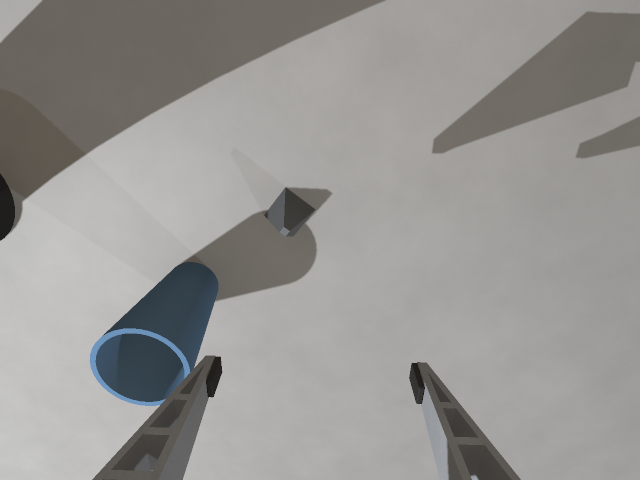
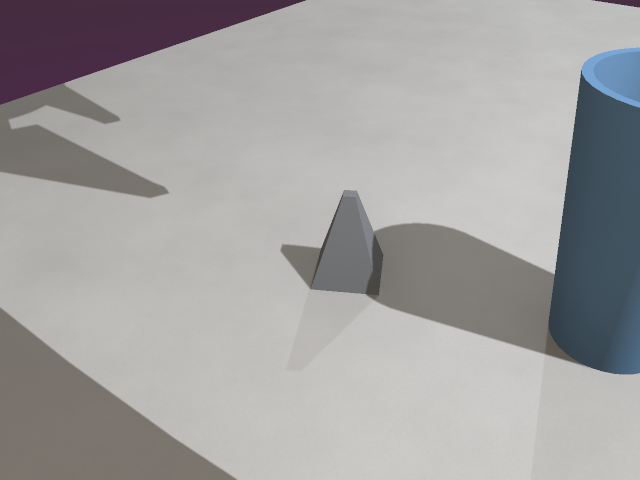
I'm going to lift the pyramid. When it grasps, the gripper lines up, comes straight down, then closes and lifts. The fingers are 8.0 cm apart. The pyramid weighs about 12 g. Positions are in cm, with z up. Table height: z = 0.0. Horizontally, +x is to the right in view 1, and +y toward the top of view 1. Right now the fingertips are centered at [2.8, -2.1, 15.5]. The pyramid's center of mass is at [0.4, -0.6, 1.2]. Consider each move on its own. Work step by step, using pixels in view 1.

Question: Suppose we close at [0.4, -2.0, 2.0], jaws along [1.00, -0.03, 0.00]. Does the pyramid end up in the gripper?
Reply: Open fingertips: [235, 237] and [341, 241]
Their height above the table: 2.0 cm
Way in: clear.
The fingers overlap it by 0.4 cm from their tips.
They meet a corner or a slope.
That's too steep for friction to hold.
Answer: No

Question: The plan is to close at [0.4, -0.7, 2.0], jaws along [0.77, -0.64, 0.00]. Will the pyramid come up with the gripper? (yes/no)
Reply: Open fingertips: [243, 189] and [329, 255]
Their height above the table: 2.0 cm
Way in: clear.
The fingers overlap it by 1.9 cm from their tips.
Width at the pads: 1.6 cm
Once gripped, the pads press on it about 15° from head-on.
Weight: about 12 g
Center of mass: [288, 217], 0.1 cm horizontally from the middle of where it's gripped
The pads can hold that.
Answer: yes
